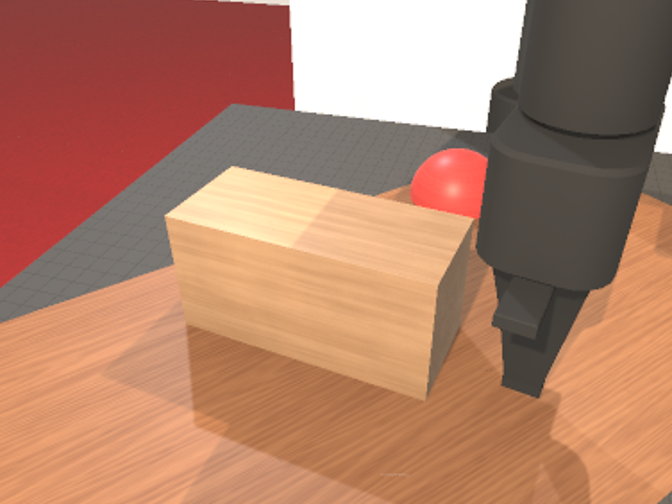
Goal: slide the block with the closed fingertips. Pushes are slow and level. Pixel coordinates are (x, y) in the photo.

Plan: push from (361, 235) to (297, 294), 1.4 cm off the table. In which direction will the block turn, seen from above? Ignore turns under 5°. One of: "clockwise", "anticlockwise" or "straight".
anticlockwise
